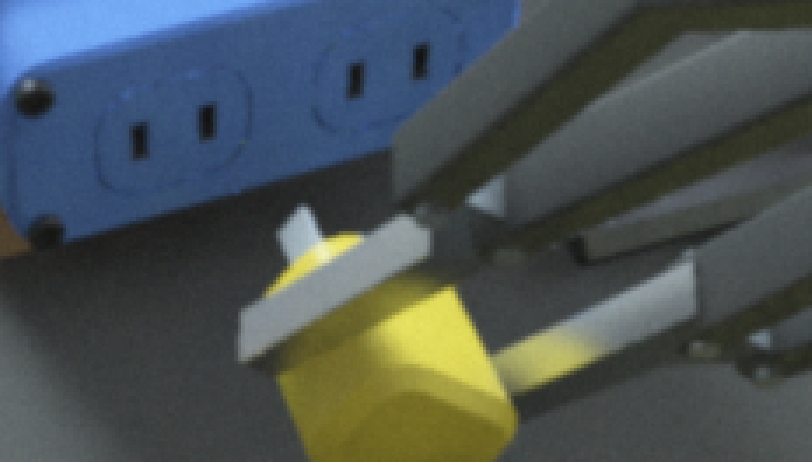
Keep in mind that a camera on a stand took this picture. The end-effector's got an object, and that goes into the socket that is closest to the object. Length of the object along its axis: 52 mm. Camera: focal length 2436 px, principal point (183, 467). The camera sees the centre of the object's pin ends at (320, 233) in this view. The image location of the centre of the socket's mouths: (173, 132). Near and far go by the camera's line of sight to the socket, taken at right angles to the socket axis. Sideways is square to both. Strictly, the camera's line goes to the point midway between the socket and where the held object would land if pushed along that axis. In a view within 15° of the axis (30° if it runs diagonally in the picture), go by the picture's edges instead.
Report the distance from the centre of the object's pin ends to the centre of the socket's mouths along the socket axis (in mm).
33
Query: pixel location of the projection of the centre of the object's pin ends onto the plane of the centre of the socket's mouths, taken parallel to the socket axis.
(243, 118)
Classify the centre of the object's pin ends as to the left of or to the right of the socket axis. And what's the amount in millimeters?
11 mm right
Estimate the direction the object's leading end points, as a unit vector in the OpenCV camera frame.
[-0.25, -0.69, 0.67]
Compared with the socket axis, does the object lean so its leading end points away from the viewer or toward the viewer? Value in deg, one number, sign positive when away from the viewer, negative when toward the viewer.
4.5
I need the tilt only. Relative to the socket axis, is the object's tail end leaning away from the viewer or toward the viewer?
Toward
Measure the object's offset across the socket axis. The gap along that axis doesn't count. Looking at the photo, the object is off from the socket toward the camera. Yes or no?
No
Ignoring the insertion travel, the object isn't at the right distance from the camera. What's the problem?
It's too far from the camera.
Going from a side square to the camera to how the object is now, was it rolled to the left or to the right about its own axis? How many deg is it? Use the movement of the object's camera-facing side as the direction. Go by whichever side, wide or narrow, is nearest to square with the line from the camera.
31.7° left
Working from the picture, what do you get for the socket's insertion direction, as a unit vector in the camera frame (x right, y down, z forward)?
[-0.38, -0.68, 0.63]
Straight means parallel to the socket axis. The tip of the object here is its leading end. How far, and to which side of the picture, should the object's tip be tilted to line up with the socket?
6.6° to the left
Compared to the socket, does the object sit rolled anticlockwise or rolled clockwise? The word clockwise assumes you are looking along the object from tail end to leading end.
Clockwise
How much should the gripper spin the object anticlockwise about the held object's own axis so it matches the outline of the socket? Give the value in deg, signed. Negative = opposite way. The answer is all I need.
39.2
